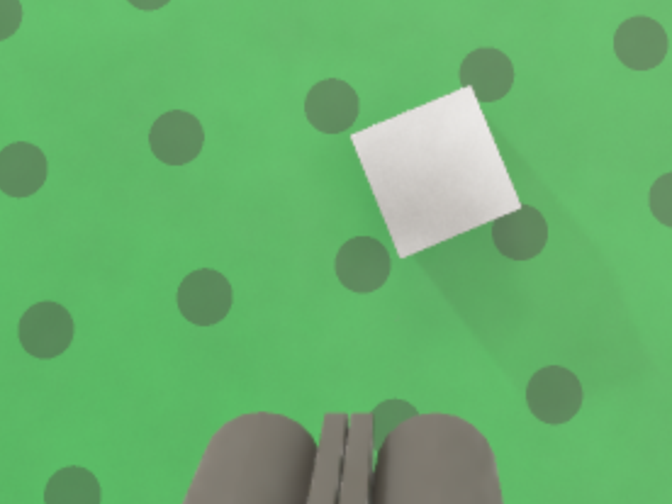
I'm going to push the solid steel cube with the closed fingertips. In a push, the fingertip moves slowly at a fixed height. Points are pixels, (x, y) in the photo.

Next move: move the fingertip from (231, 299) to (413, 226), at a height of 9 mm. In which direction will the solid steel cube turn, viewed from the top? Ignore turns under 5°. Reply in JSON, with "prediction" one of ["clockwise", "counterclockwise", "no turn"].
{"prediction": "counterclockwise"}
